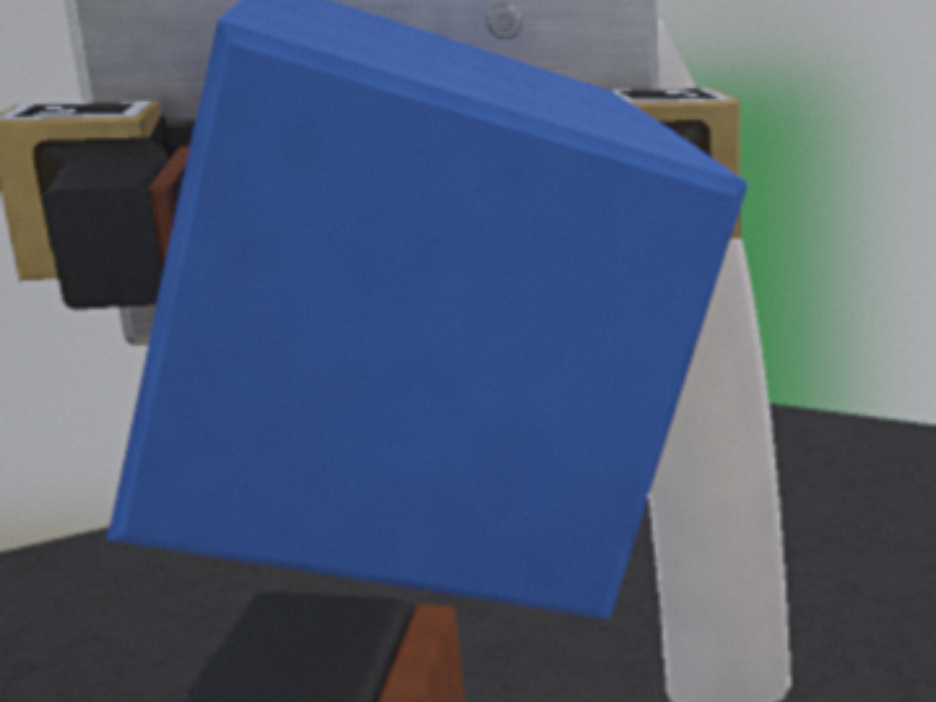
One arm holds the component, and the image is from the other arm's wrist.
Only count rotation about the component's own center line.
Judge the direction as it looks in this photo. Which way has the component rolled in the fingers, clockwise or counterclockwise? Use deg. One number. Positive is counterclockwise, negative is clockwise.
-19
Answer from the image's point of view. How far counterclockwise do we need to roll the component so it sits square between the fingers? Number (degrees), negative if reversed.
19
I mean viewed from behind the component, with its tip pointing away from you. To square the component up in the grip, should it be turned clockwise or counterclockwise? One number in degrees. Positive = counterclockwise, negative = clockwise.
-19
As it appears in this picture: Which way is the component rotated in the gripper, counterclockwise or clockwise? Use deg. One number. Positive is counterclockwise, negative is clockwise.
-19
